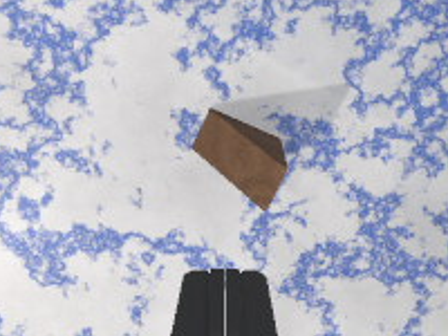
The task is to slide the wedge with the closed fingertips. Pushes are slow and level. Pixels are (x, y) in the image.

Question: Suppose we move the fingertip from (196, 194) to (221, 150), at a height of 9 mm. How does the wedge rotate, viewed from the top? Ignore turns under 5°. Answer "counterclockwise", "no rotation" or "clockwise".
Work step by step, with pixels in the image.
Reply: In the image, it goes mostly up.
The center of mass is at (247, 157). Projected to the push's height, it's at (246, 152).
The push's line passes left of the center of mass.
Pushing up, left of the center of mass, turns it clockwise.
Answer: clockwise
